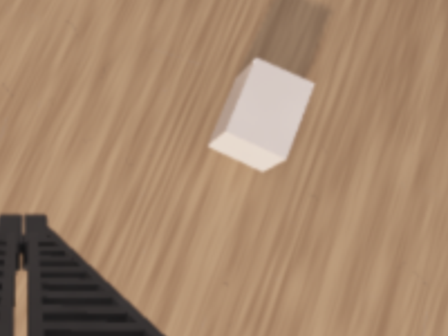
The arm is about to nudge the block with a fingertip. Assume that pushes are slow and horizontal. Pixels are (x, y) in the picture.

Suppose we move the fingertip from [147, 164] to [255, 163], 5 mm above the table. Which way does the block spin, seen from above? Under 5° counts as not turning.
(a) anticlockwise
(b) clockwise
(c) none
a
